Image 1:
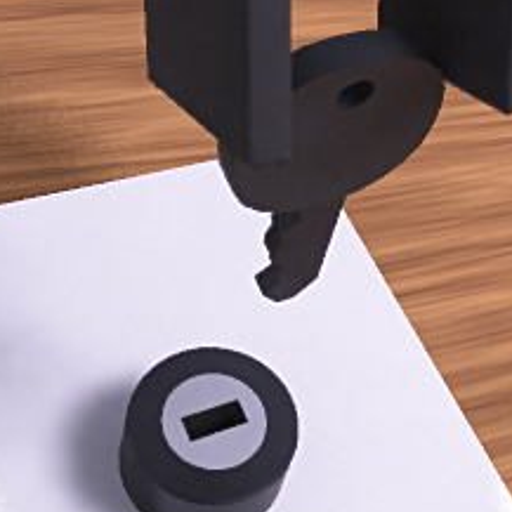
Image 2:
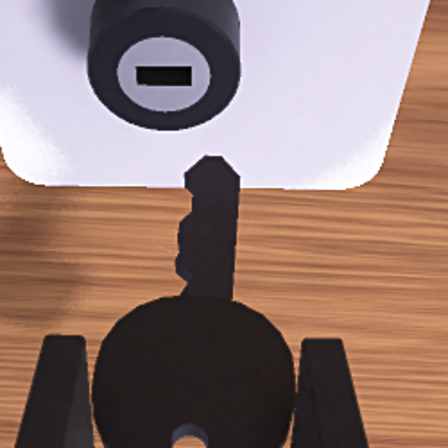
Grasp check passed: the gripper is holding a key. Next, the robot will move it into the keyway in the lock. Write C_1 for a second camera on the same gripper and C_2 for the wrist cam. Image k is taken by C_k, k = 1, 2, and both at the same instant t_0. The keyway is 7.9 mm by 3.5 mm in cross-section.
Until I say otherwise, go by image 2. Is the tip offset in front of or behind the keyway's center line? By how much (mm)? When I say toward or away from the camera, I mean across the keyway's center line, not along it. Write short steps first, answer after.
Image 2: tip at (213, 162), keyway at (163, 75)
Image 1: tip at (281, 290), keyway at (214, 420)
Let g be the gap along the axis, d the offset away from image 2's camera, and s the offset to the right in image 2
s ≈ 6.8 mm
In image 2 it looks 10.0 mm out along the axis: 0.66 g + 0.75 d - 0.03 s = 10.0
In image 1 it looks 16.2 mm out along the axis: 0.5 g - 0.7 d + 0.51 s = 16.2
Solving: g = 19.9 mm, d = -3.9 mm
=> 3.9 mm in front
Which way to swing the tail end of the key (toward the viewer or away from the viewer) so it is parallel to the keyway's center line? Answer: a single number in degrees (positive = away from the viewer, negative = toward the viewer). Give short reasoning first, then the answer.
If it were straight, the key would be seen about 47° from end-on
It's seen about 51° from end-on
Its tail end leans 51 - 47 = 4° away from the viewer, so its tip points toward the viewer
=> -4
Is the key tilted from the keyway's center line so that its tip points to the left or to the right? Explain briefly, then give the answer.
Tip at (213, 162)
30 mm back along its center line: (195, 375)
If it were straight, that would be at (213, 368)
The difference has a component of 17.7 px to the left
At about 8.91 px/mm, that's 17.7 / 8.91 = 2.0 mm
Its tail end leans asin(2.0 / 30) = 4° that way, so its tip points to the right
=> right
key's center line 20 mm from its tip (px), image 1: (311, 194)
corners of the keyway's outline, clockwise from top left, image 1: (180, 418), (238, 399), (248, 422), (190, 442)
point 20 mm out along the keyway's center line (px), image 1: (241, 331)
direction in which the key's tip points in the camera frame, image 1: [-0.22, 0.65, 0.73]
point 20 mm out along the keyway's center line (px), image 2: (160, 183)
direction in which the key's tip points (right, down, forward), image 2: [0.07, -0.92, 0.40]
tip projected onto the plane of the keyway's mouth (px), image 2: (212, 54)
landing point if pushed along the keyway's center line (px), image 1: (252, 378)
